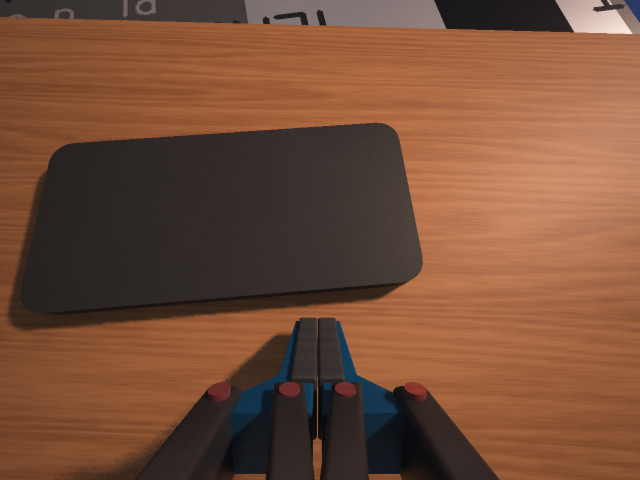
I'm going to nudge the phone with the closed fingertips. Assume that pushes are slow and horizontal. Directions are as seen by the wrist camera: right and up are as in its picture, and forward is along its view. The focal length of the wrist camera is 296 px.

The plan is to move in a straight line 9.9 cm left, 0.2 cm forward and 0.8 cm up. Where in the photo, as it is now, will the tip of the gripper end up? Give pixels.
[52, 315]

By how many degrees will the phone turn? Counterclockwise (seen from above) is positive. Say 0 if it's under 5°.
0

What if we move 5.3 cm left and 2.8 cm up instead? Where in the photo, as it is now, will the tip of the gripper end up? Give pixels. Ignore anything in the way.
[174, 262]
